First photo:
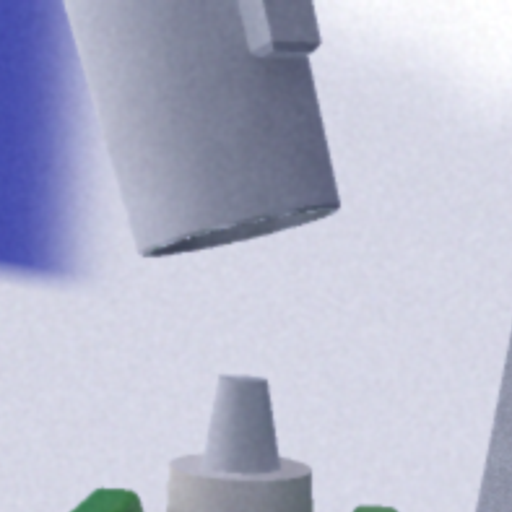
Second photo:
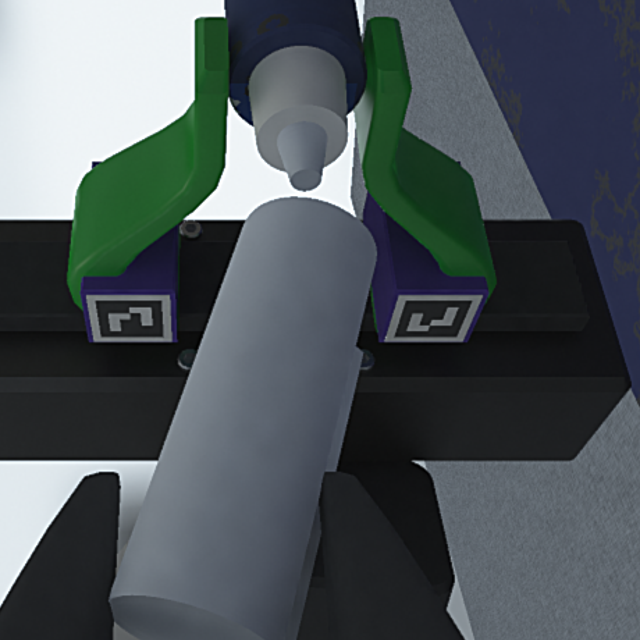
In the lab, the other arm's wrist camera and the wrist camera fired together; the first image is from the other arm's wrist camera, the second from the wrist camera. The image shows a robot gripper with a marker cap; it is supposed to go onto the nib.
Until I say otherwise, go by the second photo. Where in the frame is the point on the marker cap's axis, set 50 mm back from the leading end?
(204, 592)

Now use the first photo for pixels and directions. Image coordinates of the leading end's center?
(240, 233)

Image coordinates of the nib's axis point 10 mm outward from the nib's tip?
(245, 262)

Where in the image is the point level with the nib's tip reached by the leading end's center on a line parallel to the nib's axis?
(238, 377)

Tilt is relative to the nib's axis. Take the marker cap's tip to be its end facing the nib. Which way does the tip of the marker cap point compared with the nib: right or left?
Right

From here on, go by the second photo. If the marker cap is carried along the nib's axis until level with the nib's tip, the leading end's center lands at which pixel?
(302, 178)

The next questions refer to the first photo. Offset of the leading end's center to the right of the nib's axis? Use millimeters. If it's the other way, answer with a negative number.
0

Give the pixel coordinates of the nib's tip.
(243, 378)

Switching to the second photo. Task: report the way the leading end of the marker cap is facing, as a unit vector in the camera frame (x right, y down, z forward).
[0.29, -0.78, 0.56]

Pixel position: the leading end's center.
(309, 244)

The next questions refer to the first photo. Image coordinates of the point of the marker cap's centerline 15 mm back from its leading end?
(191, 41)

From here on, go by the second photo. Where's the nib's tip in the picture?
(305, 180)

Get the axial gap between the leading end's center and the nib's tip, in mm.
12 mm

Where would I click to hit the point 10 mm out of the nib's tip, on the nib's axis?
(311, 233)
